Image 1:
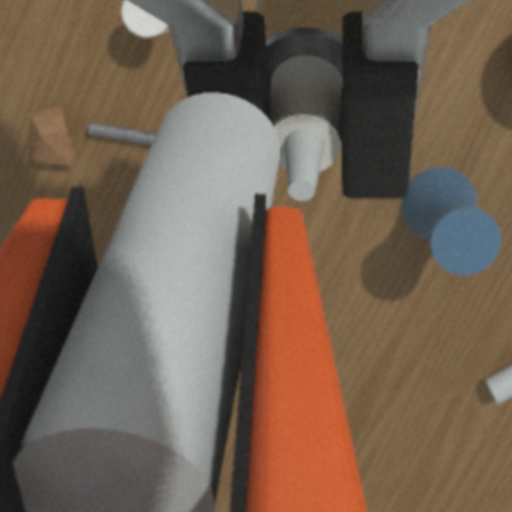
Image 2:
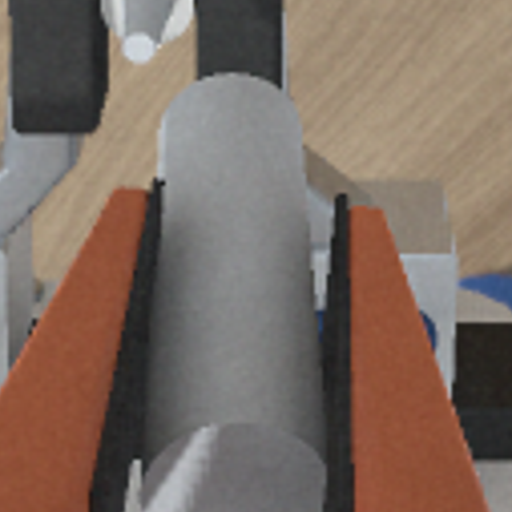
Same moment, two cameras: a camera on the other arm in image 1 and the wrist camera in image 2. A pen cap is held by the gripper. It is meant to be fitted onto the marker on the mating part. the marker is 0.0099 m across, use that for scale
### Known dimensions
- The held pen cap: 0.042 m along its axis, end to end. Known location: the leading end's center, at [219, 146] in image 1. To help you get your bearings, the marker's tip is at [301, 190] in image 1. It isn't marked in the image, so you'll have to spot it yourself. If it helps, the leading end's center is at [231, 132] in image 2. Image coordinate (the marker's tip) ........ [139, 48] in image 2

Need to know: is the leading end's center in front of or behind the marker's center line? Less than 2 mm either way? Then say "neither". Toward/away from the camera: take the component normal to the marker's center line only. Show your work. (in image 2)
Image 2: leading end at [231, 132], marker at [139, 48]
Image 1: leading end at [219, 146], marker at [301, 190]
Let g be the gap along the axis, d the offset away from image 2's camera, and s the offset to the right in image 2
s ≈ 9.2 mm
In image 2 it looks 6.0 mm out along the axis: 0.47 g + 0.88 d - 0.06 s = 6.0
In image 1 it looks -4.3 mm out along the axis: 0.62 g - 0.78 d - 0.04 s = -4.3
Solving: g = 1.8 mm, d = 6.5 mm
So: behind

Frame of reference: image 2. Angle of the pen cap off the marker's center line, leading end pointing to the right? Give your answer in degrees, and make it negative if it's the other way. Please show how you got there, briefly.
Leading end at [231, 132]
30 mm back along its center line: [234, 366]
If it were straight, that would be at [216, 343]
The difference has a component of 20.6 px to the right
At about 13.54 px/mm, that's 20.6 / 13.54 = 1.5 mm
Its rear end leans asin(1.5 / 30) = 3° that way, so its leading end points to the left
So: -3

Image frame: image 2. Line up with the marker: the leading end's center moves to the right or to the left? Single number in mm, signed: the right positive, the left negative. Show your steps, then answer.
Leading end at [231, 132], marker at [139, 48]
Gap along the axis ≈ 1.8 mm
Pushed straight on, it lands at [231, 122]
Its miss has a component of 101.0 px to the right
Scale that way ≈ 10.98 px/mm
Offset = 101.0 / 10.98 = 9.2 mm
So: -9.2

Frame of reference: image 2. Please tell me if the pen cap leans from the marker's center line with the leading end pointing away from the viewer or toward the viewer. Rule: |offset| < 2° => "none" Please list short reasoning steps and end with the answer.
If it were straight, the pen cap would be seen about 31° from end-on
It's seen about 34° from end-on
Its rear end leans 34 - 31 = 3° away from the viewer, so its leading end points toward the viewer
So: toward

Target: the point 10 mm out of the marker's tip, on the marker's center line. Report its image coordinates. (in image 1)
[298, 250]

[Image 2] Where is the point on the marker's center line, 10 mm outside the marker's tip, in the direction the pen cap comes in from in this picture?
[128, 103]

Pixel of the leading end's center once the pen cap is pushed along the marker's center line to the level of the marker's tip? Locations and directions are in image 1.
[221, 136]
